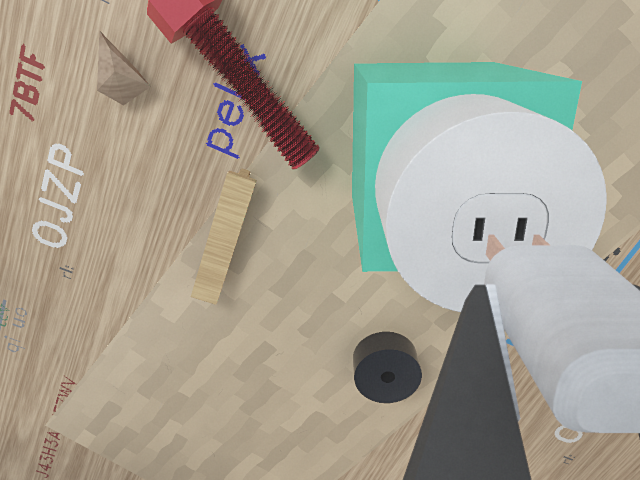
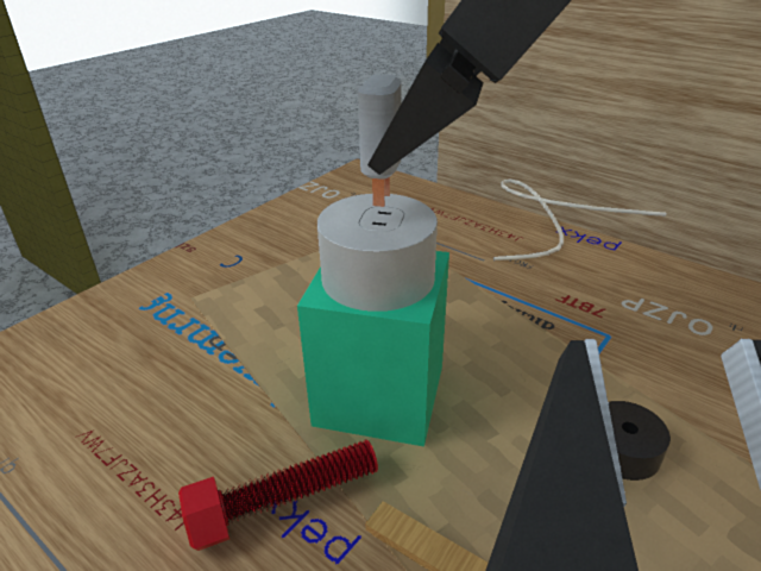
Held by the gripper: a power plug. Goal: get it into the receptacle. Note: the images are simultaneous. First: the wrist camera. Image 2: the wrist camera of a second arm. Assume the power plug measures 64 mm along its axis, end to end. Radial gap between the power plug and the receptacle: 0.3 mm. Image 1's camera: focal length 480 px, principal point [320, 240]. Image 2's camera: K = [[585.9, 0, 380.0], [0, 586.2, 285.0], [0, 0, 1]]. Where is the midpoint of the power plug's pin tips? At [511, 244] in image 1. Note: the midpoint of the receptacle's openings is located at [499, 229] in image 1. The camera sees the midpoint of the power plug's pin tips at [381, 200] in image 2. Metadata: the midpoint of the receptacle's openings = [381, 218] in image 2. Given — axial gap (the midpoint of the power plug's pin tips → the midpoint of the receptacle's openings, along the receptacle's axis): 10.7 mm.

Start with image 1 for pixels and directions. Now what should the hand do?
It's lined up and straight, so slide it straight in.
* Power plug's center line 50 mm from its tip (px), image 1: [603, 352]
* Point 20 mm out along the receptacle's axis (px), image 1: [524, 258]
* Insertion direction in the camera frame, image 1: [0.02, -0.41, 0.91]
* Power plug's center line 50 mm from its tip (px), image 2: [380, 108]
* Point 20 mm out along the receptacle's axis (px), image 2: [381, 184]
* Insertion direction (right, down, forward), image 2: [0.01, 0.82, 0.57]
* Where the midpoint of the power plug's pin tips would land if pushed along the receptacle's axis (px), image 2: [381, 218]
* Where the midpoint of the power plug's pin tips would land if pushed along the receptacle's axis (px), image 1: [499, 229]
